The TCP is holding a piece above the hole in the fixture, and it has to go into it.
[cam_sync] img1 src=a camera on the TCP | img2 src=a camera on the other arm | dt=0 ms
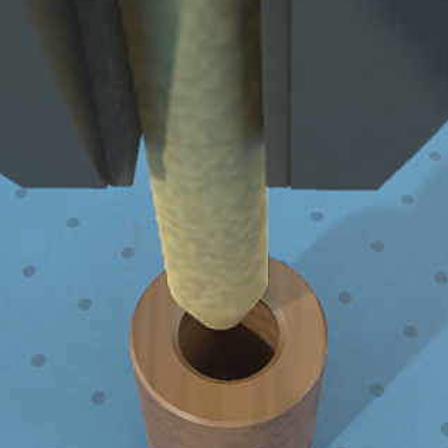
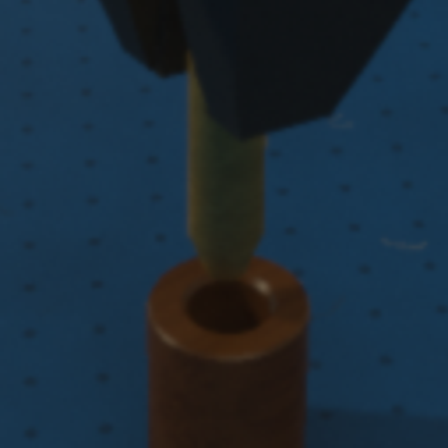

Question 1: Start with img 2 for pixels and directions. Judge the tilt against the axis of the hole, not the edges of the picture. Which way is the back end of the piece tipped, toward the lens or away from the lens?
Away from the lens

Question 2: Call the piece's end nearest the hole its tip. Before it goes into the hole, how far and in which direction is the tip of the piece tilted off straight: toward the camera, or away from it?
2° toward the camera

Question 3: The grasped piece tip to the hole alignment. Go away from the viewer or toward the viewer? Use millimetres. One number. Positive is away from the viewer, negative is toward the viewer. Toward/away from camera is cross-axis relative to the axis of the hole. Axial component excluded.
-0.6

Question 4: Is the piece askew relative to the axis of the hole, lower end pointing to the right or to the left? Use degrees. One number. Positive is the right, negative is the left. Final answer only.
0

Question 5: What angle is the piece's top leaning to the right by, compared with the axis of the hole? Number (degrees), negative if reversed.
0
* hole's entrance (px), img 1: (228, 330)
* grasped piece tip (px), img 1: (220, 306)
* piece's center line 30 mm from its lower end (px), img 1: (199, 78)
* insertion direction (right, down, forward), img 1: [0.00, 0.62, 0.79]
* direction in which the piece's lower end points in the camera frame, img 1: [0.03, 0.63, 0.78]
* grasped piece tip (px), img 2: (226, 268)
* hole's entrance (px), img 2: (228, 302)
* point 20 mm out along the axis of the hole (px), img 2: (230, 161)
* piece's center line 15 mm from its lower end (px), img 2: (226, 160)
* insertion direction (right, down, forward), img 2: [-0.02, 0.93, 0.38]
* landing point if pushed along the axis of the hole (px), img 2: (225, 299)
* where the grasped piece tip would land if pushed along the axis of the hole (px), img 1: (221, 329)
